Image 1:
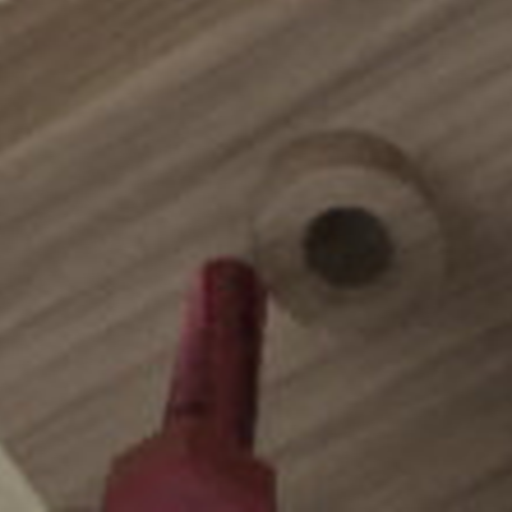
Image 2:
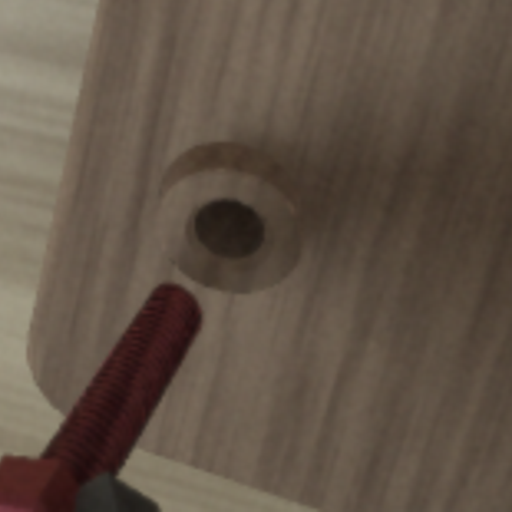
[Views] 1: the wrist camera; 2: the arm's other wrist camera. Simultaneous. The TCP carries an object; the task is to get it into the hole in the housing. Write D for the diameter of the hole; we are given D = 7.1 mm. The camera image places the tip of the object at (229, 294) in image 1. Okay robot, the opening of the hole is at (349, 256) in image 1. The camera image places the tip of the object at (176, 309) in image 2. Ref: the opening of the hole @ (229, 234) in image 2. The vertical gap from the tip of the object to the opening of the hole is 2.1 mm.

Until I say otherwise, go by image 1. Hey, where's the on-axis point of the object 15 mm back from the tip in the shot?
(215, 387)

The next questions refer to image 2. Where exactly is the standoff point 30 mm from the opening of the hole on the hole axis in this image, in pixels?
(231, 499)

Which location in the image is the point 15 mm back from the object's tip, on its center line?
(121, 398)

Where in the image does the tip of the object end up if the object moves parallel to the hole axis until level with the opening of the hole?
(177, 294)

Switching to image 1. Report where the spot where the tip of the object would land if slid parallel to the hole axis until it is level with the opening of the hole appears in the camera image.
(227, 275)

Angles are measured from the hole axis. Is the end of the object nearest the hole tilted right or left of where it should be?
right

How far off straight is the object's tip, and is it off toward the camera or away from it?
18°, away from the camera

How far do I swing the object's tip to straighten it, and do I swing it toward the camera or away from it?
18°, toward the camera

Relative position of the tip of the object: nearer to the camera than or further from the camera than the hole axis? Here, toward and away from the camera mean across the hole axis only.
Further

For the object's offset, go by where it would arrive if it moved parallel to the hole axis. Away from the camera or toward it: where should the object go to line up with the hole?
Toward it

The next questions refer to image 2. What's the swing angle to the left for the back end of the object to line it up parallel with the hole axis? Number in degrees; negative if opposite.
-17

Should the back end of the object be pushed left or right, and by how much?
Right, 17°
